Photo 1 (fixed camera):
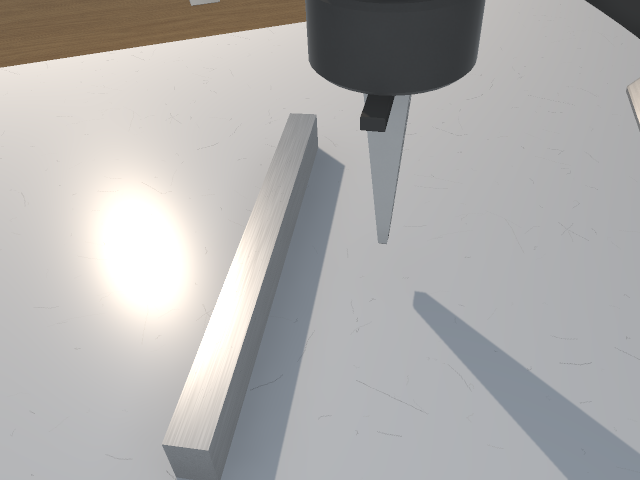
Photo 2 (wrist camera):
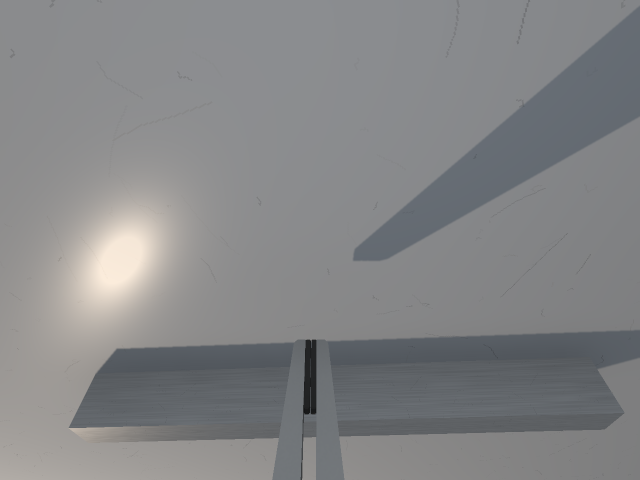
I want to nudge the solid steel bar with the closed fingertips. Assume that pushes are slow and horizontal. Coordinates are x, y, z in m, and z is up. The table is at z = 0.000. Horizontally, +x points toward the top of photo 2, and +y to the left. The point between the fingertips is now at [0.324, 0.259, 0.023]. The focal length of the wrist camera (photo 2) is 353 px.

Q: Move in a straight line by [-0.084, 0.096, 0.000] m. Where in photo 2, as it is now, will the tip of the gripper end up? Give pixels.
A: [131, 431]

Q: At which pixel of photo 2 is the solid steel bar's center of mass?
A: [337, 400]

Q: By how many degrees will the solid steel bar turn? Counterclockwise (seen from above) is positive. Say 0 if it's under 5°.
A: 8

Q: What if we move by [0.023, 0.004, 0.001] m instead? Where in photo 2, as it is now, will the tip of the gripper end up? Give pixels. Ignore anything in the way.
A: [298, 305]

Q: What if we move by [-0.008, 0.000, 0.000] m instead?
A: [311, 354]

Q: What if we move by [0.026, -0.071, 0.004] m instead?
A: [537, 307]

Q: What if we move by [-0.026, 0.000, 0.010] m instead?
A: [311, 400]

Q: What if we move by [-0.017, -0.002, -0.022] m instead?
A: [317, 321]
